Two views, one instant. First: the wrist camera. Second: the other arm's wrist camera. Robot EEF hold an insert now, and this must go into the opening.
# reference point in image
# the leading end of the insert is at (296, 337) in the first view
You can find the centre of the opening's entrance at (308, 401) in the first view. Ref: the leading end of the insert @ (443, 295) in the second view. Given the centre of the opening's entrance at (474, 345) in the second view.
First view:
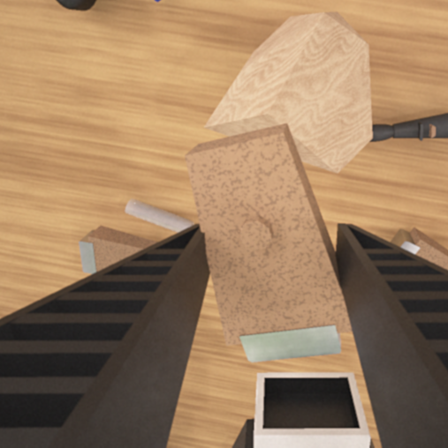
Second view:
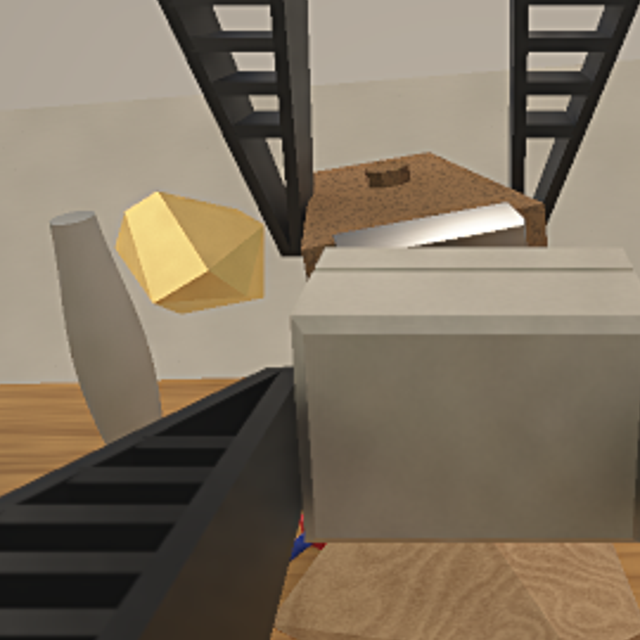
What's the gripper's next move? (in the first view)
Swing the insert's tail end 14.0 degrees right and 3.8 degrees farther from the camera, pivoting on its tip. Turn it 6.9 degrees counterclockwise, as seen from its tail end. Move the insert 4.4 mm right and 1.3 mm closer to the camera. Then guide it straight in.
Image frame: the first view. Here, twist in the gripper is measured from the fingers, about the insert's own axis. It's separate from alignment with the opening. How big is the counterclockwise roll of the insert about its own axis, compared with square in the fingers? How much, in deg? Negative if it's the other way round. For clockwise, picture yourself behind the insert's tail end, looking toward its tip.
-6.6
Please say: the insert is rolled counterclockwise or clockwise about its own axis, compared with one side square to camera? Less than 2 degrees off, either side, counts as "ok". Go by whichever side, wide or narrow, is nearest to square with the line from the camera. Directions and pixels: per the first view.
Clockwise
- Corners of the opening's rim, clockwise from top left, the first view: (264, 377), (348, 377), (360, 428), (262, 428)
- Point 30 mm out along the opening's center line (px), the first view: (312, 322)
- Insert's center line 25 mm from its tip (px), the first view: (275, 266)
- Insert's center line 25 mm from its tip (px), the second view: (409, 241)
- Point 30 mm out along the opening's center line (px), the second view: (474, 269)
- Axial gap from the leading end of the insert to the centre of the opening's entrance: 23.5 mm
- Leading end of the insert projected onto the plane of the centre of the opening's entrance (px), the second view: (437, 359)
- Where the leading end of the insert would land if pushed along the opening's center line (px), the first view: (294, 396)
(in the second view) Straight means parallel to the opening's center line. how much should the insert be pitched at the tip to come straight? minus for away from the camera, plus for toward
+1.6°
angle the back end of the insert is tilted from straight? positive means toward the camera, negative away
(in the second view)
+1.6°
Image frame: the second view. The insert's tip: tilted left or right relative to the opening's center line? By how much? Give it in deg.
14.4 degrees right
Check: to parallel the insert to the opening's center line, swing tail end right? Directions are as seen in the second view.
Yes
